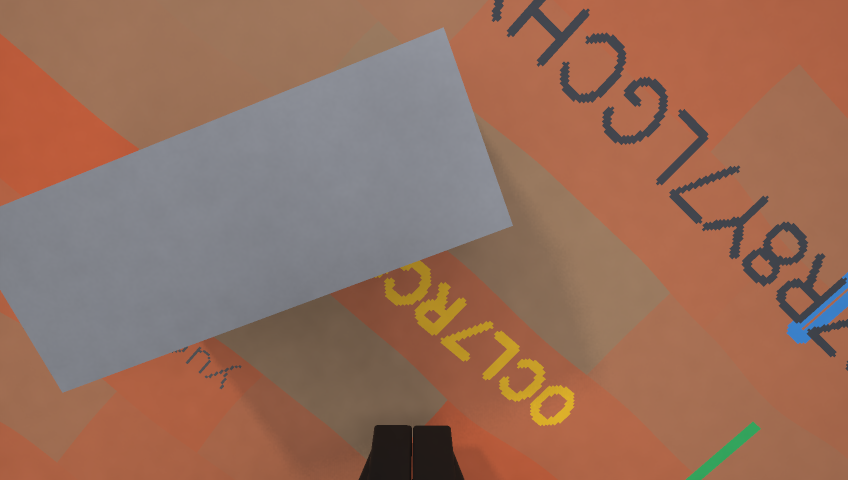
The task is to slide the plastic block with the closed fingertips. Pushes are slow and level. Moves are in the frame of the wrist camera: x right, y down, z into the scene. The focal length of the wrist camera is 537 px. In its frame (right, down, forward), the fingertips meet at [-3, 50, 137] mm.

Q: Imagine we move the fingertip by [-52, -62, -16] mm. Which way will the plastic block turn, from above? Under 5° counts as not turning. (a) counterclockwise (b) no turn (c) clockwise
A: c
